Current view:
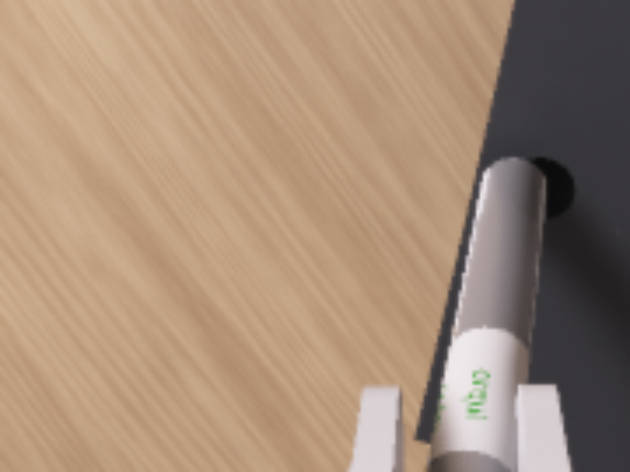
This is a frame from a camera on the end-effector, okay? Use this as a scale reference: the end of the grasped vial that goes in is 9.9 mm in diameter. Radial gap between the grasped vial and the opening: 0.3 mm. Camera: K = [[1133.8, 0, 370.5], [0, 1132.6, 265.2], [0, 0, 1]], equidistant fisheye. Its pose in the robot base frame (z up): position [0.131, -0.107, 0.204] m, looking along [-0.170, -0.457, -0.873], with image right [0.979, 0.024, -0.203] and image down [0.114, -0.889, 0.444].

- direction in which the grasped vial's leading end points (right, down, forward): [0.18, -0.57, 0.80]
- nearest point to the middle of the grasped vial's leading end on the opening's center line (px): (540, 196)
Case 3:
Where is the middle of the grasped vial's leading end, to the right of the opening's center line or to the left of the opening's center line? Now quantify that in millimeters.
4 mm left
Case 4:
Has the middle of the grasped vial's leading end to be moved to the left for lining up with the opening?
no
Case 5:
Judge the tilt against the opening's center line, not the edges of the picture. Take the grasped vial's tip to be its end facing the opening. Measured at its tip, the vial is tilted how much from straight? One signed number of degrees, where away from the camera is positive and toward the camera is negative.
-8°
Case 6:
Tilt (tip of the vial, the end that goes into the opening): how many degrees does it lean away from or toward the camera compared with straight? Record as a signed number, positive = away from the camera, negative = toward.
-8°
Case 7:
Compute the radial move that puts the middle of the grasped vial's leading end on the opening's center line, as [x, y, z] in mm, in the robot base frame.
[4.1, -1.8, 0.0]
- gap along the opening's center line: 3 mm
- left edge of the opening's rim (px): (508, 182)
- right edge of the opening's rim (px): (574, 196)
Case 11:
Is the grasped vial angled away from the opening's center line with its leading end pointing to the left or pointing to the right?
left
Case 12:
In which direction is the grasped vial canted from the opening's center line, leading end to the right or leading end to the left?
left
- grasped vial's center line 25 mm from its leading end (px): (500, 278)
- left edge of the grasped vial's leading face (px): (486, 177)
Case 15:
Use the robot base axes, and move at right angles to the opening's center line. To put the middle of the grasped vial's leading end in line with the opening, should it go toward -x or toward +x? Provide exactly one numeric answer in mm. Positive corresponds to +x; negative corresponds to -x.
4
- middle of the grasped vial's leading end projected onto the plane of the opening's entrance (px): (516, 175)
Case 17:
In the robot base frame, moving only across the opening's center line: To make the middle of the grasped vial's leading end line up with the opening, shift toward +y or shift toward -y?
-y
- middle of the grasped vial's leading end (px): (514, 183)
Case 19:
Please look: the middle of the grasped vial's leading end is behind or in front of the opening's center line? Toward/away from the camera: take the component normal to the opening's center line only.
in front
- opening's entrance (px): (541, 189)
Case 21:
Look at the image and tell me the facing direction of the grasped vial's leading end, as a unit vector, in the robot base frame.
[-0.03, 0.15, -0.99]
